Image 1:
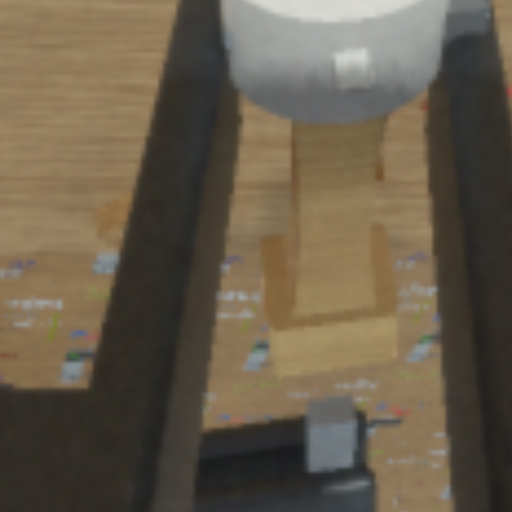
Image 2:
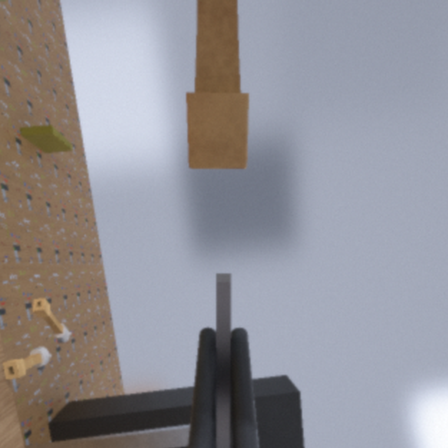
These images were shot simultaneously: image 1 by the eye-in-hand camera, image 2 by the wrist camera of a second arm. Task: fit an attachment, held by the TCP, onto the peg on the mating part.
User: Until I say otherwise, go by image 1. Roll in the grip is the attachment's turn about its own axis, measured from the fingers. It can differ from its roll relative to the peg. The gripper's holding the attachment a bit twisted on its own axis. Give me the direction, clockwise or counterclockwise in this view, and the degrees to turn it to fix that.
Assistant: Clockwise, 9°
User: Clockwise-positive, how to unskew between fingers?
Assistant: +9°
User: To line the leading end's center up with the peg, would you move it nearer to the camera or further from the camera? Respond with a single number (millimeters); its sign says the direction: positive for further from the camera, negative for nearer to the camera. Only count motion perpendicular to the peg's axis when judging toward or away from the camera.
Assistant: -1
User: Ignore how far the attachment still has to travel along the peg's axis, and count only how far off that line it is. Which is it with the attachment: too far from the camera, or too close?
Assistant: Too far from the camera, 1 mm.
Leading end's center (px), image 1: (327, 323)
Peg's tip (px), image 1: (331, 411)
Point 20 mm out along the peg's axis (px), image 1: (333, 355)
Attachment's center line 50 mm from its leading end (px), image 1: (333, 104)
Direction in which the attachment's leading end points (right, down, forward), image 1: [-0.04, 0.61, 0.79]
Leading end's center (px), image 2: (218, 165)
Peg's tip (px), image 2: (223, 277)
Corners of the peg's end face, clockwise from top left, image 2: (216, 273), (231, 273), (231, 282), (216, 282)
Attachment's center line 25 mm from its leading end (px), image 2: (217, 28)
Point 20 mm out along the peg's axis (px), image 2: (223, 197)
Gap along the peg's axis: 27 mm
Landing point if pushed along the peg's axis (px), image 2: (218, 278)
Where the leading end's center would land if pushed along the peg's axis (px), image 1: (325, 402)
